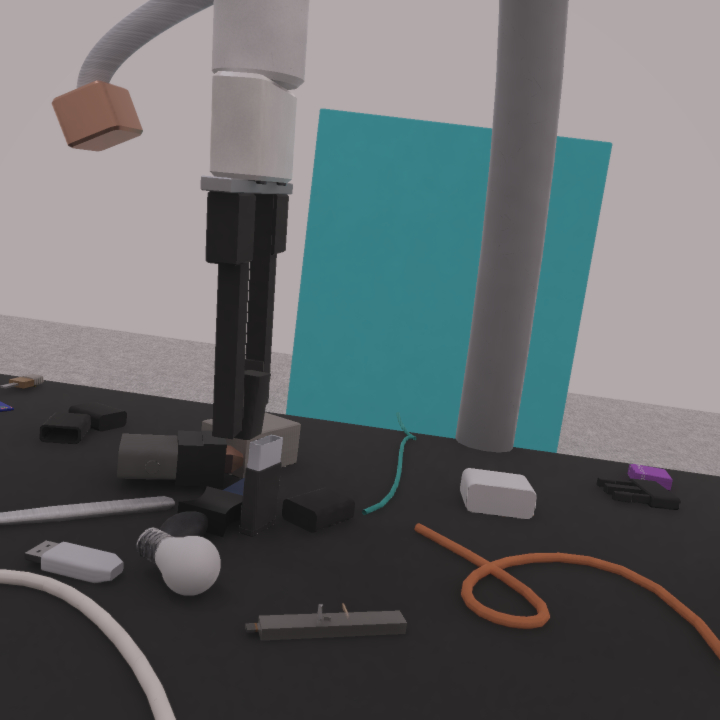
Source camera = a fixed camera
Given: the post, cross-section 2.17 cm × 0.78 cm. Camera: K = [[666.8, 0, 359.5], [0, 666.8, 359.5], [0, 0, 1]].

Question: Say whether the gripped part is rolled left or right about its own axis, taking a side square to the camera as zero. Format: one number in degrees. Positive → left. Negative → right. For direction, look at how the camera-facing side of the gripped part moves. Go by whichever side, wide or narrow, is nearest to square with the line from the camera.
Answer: 16
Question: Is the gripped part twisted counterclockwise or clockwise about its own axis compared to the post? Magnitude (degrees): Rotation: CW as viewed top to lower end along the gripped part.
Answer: counterclockwise, 17°
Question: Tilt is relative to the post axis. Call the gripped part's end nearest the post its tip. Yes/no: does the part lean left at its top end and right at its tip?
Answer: no
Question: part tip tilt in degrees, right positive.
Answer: -3
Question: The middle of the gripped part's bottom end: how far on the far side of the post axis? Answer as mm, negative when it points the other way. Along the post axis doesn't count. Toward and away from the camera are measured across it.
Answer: -0.2
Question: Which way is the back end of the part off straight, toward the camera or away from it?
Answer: Away from the camera, by 5°.
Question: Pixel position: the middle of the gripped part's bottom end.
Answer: [244, 434]
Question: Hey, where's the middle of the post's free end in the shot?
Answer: [266, 440]
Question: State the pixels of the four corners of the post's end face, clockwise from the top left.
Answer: [249, 442], [271, 434], [283, 437], [261, 446]
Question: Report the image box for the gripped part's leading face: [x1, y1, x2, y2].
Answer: [225, 428, 262, 441]
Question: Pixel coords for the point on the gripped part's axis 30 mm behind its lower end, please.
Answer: [253, 379]
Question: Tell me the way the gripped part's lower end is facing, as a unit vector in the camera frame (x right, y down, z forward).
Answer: [-0.17, 0.98, 0.06]
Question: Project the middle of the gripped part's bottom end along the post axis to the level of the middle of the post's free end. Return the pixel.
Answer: [244, 438]
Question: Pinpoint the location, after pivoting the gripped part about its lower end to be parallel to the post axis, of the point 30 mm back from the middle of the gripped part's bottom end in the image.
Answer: [250, 379]
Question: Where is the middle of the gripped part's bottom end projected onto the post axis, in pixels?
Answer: [267, 436]
